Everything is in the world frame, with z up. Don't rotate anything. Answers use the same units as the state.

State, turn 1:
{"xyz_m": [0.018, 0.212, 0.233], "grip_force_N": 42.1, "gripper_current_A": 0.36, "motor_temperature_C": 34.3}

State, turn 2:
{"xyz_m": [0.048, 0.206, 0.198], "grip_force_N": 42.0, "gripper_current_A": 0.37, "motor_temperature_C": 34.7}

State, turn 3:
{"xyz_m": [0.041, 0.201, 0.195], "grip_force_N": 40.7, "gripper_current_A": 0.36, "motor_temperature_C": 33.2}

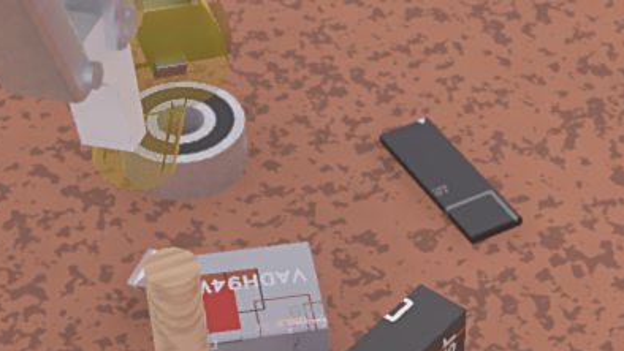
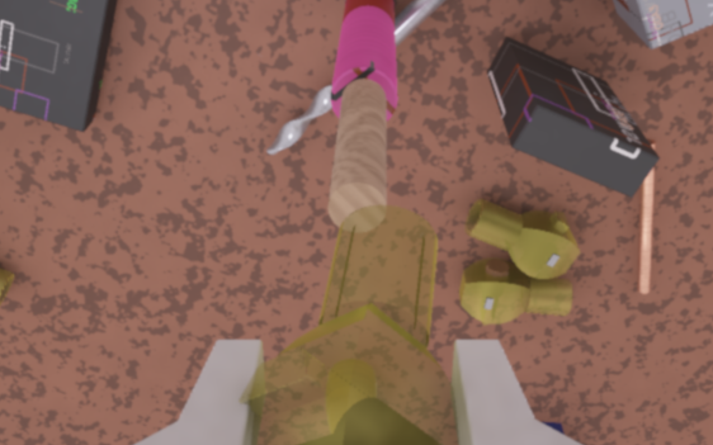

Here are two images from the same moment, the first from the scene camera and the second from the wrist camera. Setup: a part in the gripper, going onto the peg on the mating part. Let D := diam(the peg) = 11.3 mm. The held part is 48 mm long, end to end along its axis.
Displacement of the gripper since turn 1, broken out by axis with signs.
[0.023, -0.011, -0.038]
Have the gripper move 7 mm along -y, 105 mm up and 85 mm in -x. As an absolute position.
[-0.044, 0.194, 0.300]
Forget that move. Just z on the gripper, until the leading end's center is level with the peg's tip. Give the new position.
[0.041, 0.201, 0.173]
